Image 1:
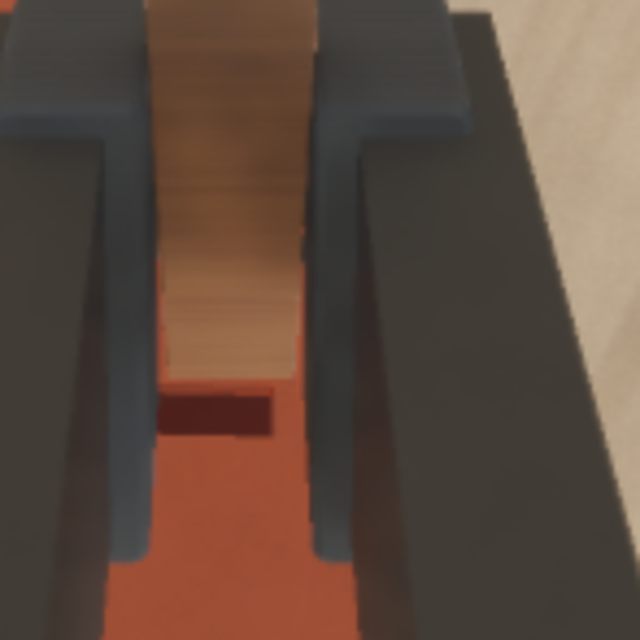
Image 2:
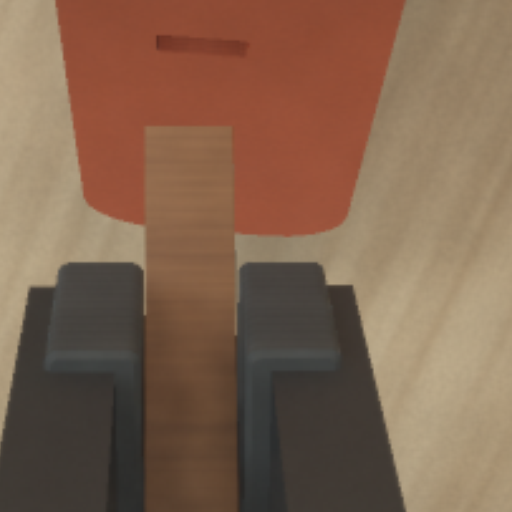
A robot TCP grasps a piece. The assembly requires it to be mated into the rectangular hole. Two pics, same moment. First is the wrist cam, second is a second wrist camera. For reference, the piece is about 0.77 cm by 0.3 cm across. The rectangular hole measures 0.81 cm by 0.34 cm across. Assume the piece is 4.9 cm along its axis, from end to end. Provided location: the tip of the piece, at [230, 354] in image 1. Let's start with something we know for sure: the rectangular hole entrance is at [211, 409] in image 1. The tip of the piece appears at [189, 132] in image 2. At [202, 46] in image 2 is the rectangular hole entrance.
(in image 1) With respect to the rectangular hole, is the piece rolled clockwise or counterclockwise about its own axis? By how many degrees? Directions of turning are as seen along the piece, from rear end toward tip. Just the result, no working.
0°
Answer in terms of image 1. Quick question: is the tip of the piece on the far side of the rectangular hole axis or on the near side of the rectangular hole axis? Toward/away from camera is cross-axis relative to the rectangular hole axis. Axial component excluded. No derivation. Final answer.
Far side
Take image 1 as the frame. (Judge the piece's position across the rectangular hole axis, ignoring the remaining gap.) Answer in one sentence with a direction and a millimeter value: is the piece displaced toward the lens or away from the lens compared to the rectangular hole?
It is displaced 0.7 mm away from the lens.
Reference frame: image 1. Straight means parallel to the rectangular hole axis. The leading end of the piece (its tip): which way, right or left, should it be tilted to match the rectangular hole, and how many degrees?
Left, 5°
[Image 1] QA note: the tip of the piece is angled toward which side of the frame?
Right
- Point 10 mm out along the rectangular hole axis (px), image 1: [225, 351]
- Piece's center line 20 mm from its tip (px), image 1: [230, 219]
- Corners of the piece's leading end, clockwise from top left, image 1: [167, 330], [294, 330], [294, 377], [167, 377]
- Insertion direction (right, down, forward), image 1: [-0.09, 0.49, 0.87]
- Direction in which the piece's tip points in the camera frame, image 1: [0.00, 0.49, 0.87]
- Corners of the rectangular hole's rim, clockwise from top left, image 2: [156, 34], [248, 41], [246, 57], [157, 51]
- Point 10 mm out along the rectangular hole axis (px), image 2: [193, 150]
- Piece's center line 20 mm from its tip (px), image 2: [190, 351]
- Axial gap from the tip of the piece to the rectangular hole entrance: 8.1 mm
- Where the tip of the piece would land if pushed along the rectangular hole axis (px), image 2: [196, 48]
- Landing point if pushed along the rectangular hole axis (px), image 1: [219, 400]
